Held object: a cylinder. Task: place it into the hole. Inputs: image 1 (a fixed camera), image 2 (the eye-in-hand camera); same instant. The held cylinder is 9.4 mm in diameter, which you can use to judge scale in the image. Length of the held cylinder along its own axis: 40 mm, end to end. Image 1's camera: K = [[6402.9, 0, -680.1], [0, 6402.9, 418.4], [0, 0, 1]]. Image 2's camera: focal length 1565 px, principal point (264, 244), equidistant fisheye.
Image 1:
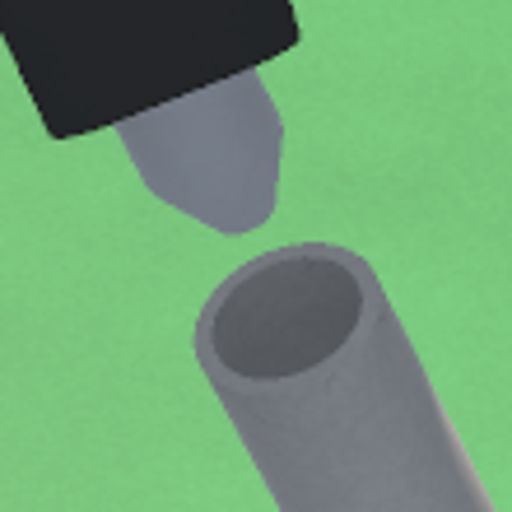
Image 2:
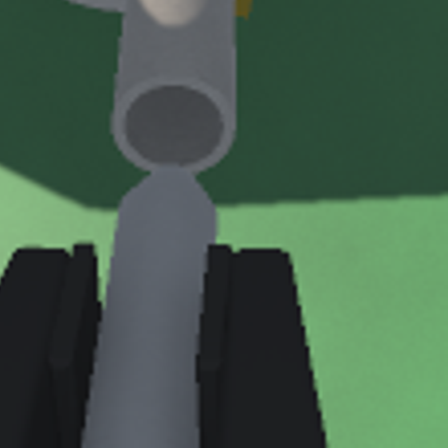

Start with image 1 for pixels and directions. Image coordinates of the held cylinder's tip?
(243, 209)
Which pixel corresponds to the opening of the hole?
(286, 317)
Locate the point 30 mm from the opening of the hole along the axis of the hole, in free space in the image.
(122, 8)
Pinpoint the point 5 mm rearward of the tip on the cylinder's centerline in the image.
(215, 156)
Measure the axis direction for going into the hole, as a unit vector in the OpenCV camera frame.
[0.43, 0.62, 0.65]
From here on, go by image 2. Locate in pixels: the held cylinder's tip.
(172, 182)
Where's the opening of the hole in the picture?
(173, 126)
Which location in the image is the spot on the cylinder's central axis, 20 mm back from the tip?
(155, 322)
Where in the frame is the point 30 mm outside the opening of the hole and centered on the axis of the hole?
(164, 325)
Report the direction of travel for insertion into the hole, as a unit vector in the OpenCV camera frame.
[-0.02, -0.63, 0.77]
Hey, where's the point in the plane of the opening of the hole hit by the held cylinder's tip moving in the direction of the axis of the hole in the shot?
(175, 120)
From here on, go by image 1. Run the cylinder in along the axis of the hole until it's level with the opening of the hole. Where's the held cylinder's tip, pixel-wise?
(298, 314)
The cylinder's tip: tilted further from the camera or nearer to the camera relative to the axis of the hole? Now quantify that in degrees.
2 degrees nearer
